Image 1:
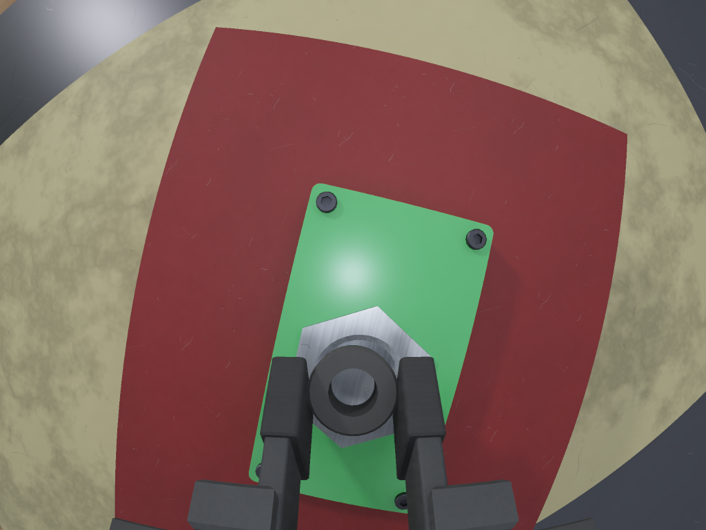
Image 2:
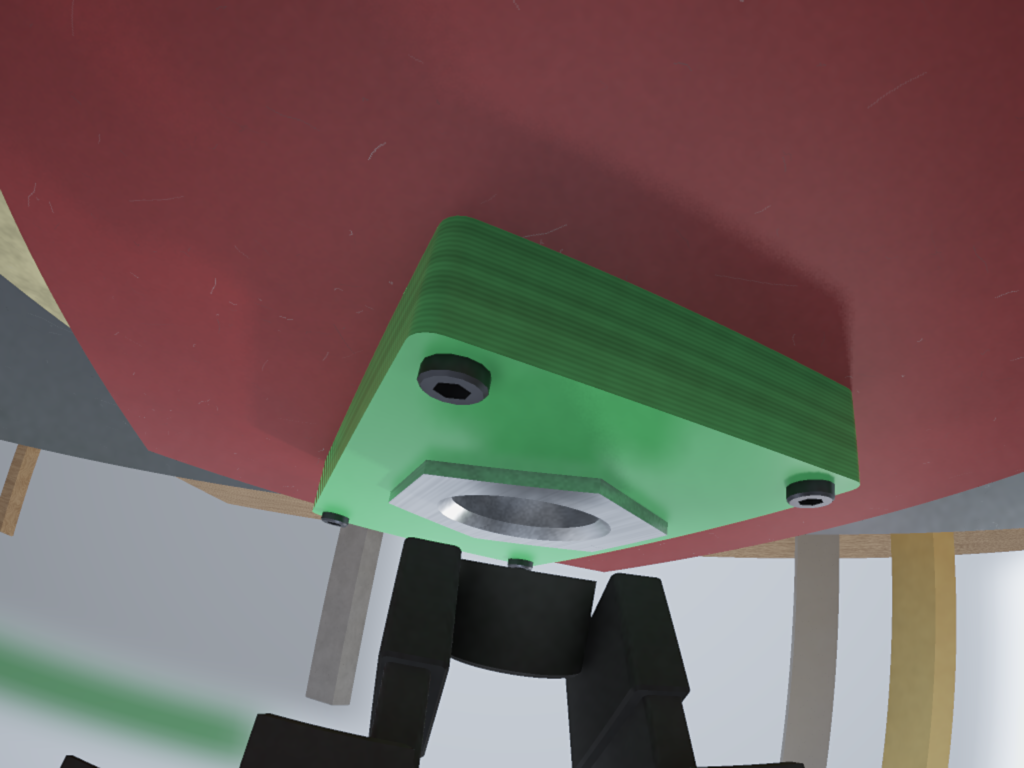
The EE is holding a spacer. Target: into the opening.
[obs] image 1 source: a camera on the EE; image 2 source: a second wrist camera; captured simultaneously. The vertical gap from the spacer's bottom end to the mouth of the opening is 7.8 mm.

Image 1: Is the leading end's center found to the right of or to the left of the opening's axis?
Left
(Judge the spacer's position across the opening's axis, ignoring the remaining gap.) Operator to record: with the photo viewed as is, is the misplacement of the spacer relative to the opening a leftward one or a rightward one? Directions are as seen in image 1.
Leftward
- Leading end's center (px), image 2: (526, 570)
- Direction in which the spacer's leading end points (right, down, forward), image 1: [0.00, 0.16, 0.99]
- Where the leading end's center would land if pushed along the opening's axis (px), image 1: (352, 377)
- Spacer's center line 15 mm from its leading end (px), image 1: (353, 392)
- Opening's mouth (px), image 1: (359, 380)
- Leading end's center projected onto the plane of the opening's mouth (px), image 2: (533, 524)
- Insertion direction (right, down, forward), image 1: [0.00, 0.02, 1.00]
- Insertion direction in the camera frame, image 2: [0.15, -0.89, 0.44]
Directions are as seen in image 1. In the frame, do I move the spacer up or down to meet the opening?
down
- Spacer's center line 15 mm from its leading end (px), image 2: (510, 660)
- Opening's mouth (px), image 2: (523, 521)
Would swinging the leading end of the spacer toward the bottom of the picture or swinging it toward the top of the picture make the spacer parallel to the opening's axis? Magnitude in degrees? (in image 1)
Up, 8°
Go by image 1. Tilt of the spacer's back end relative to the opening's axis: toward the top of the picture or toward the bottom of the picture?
Up
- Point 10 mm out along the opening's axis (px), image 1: (359, 389)
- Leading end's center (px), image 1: (352, 384)
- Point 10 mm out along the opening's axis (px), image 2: (514, 581)
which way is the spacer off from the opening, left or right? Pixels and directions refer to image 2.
right
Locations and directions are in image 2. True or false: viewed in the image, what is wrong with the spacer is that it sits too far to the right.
True
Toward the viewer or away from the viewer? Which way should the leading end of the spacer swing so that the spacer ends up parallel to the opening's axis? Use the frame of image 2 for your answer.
Away
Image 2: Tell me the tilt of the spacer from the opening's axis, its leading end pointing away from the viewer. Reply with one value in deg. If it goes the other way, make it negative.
-8
